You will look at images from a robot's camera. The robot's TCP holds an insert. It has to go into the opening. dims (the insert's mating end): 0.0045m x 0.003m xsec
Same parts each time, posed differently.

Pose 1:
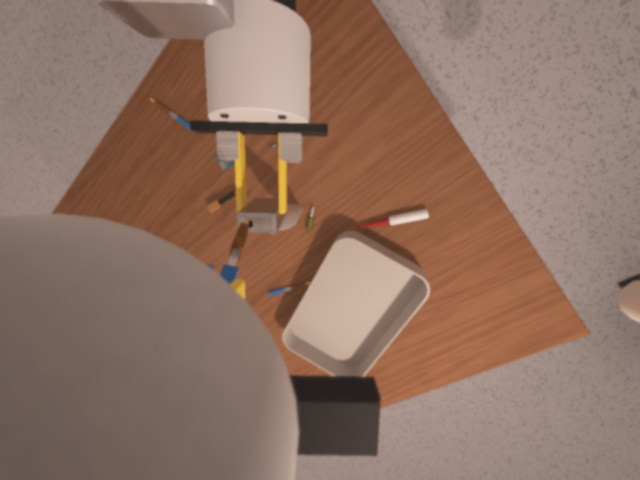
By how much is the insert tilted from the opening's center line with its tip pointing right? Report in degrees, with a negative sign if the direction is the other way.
-7
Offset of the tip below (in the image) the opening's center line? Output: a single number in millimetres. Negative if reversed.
-2
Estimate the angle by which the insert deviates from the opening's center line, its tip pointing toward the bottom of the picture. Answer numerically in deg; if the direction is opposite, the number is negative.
-7
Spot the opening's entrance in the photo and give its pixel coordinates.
[250, 224]

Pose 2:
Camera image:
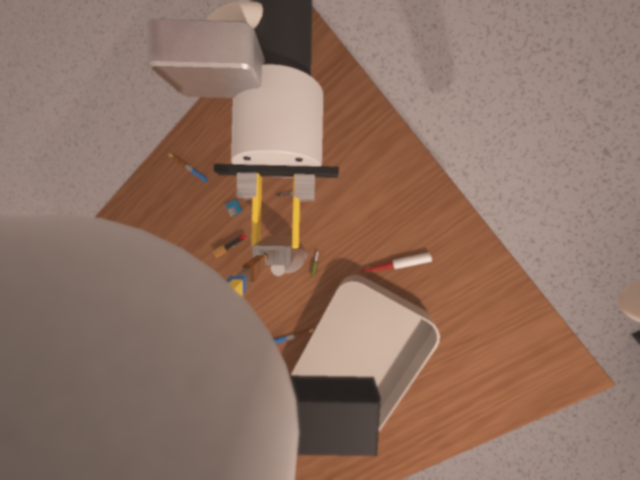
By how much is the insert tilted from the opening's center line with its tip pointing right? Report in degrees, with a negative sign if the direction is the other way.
0
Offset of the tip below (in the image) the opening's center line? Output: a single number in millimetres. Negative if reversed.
0
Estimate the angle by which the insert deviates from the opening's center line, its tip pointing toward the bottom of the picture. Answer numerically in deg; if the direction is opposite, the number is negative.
0
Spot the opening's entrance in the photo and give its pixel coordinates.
[265, 256]

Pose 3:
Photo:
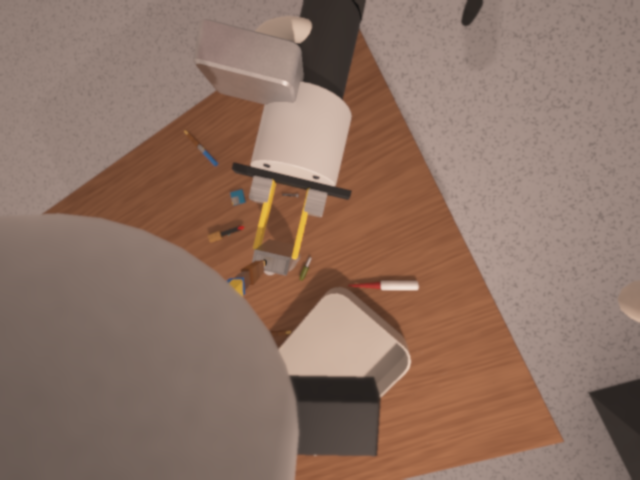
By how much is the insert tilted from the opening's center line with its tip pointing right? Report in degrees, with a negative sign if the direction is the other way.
-1
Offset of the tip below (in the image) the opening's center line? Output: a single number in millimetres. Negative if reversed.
-1
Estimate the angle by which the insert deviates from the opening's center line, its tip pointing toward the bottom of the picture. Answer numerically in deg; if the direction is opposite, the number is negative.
3
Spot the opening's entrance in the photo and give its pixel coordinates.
[264, 262]

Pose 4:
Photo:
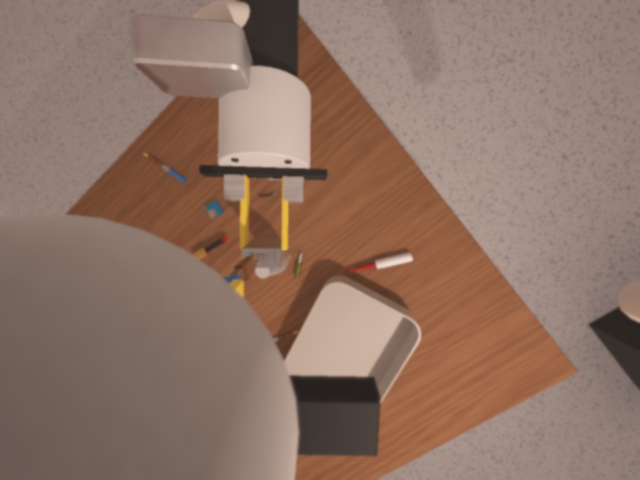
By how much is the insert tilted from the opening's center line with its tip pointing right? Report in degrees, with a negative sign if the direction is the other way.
0
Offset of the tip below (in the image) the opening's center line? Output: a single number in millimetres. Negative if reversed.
-1
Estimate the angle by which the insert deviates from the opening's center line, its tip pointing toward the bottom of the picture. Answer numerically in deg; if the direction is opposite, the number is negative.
0
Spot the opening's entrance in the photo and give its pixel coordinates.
[254, 259]

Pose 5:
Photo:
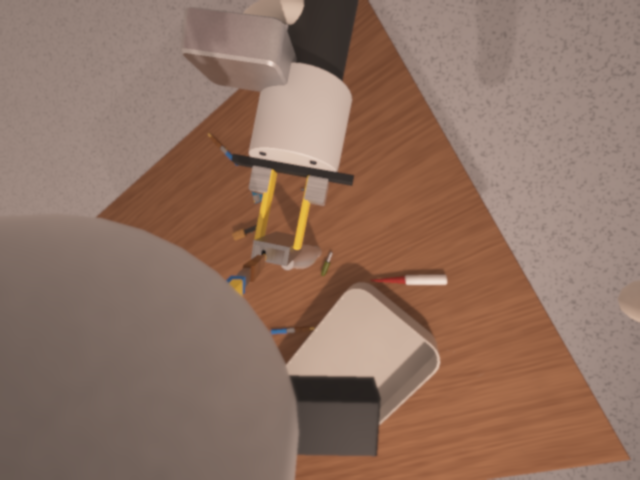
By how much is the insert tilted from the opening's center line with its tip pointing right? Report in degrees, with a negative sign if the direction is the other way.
-7
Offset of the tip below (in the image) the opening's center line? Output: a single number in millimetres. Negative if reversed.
2
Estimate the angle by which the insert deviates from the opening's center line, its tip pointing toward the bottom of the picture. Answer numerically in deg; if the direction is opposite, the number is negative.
0
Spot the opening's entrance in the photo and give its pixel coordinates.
[263, 253]

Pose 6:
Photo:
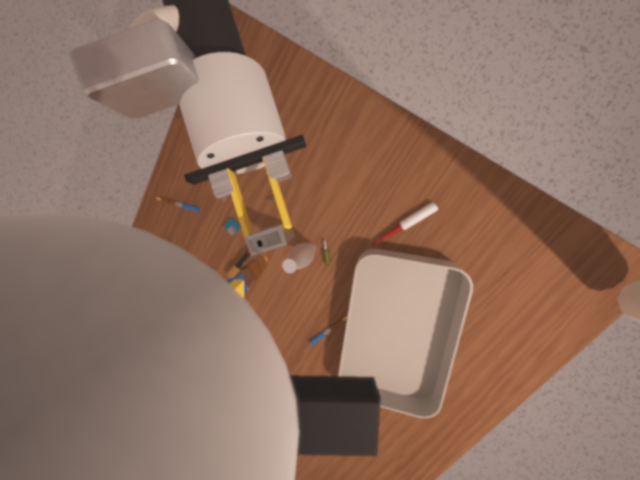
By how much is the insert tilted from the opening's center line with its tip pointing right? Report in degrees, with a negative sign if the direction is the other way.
0
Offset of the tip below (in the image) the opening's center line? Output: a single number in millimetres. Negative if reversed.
10
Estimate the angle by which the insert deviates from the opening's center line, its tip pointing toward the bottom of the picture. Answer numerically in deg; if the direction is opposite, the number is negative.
0
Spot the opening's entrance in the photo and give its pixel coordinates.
[259, 243]

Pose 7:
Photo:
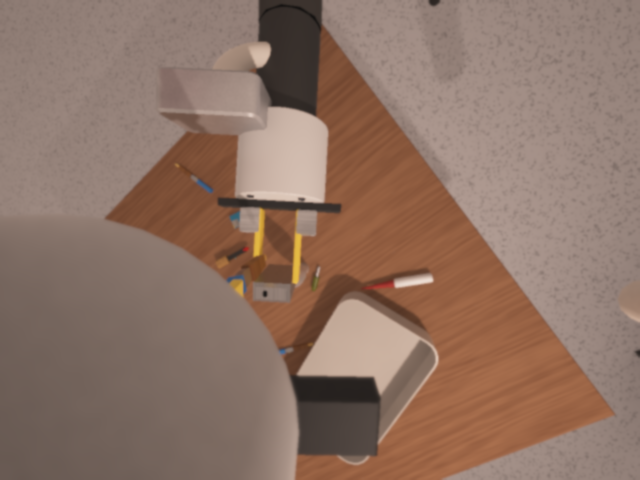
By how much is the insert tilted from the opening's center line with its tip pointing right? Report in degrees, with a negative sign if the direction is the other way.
-1
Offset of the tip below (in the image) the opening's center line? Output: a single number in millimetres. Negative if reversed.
-25
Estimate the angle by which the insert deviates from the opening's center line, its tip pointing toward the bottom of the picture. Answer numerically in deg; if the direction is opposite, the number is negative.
0
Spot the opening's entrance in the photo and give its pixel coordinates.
[265, 293]

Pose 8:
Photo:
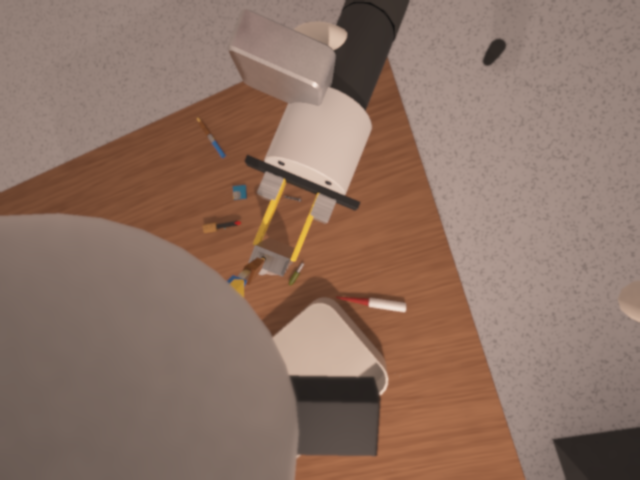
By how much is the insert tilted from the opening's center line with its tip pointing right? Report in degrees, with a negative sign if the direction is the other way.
0
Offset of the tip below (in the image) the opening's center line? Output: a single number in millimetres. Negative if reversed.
0
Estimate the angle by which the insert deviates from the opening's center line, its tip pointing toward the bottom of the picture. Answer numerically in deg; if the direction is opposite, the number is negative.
0
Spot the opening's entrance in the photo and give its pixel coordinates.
[262, 260]
